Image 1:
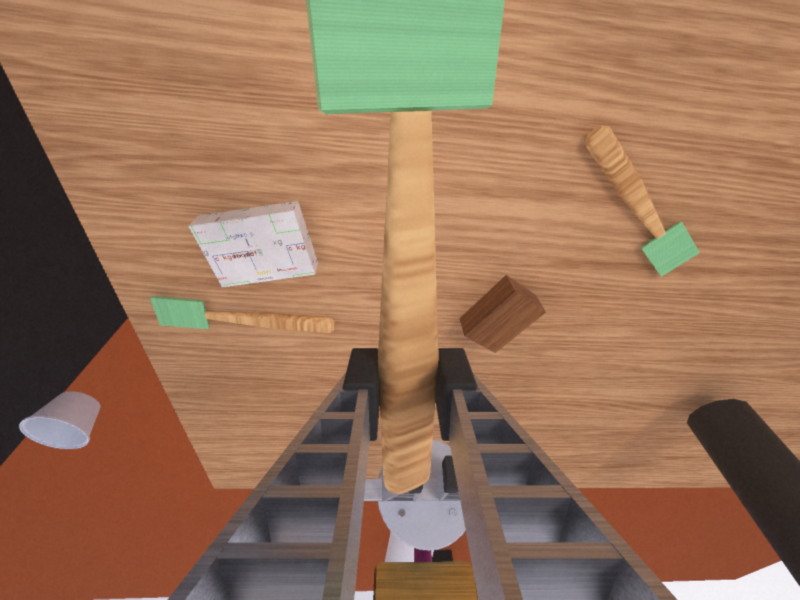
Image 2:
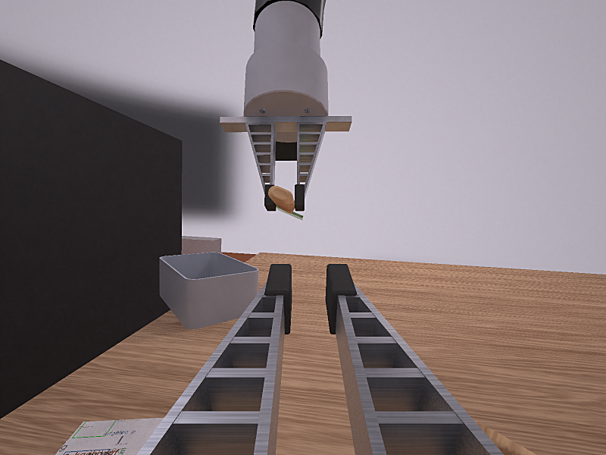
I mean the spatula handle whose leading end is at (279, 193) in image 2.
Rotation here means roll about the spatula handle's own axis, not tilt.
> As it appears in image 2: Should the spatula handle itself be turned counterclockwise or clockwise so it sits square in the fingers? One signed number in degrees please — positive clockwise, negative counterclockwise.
-23

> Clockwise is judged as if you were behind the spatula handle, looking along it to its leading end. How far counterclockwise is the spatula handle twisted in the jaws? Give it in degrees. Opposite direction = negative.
23

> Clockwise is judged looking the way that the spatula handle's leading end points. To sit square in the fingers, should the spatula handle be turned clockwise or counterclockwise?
Clockwise
